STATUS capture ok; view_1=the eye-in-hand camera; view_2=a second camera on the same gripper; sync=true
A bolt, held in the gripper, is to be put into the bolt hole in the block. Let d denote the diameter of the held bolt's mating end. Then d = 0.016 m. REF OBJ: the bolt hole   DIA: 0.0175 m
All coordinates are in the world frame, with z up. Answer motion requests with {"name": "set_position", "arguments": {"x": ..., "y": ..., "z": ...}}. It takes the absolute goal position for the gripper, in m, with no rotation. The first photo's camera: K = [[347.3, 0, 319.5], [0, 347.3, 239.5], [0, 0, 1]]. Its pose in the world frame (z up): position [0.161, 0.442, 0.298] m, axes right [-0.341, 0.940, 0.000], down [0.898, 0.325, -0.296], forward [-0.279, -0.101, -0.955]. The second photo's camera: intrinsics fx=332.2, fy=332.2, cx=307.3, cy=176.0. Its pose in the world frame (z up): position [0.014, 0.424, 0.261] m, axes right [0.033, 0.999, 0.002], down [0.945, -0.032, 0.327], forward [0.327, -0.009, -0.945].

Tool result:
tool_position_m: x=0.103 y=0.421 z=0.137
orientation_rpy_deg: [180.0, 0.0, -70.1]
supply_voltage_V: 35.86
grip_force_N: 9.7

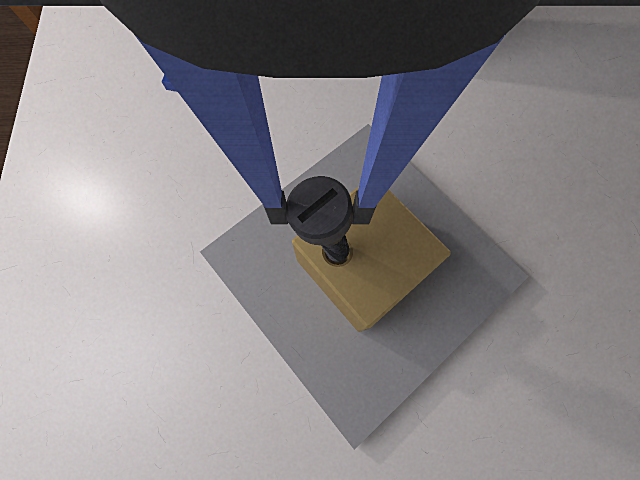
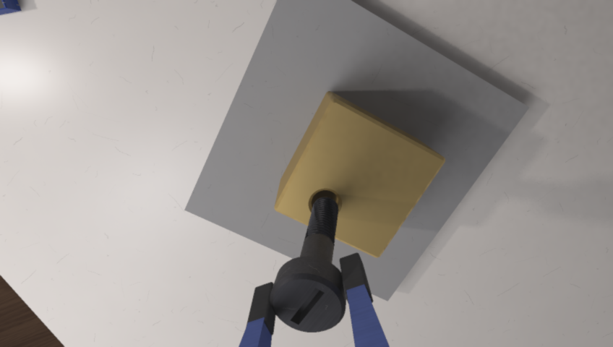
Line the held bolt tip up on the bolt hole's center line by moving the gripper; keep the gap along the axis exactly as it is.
{"name": "set_position", "arguments": {"x": 0.103, "y": 0.421, "z": 0.137}}
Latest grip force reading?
9.7 N
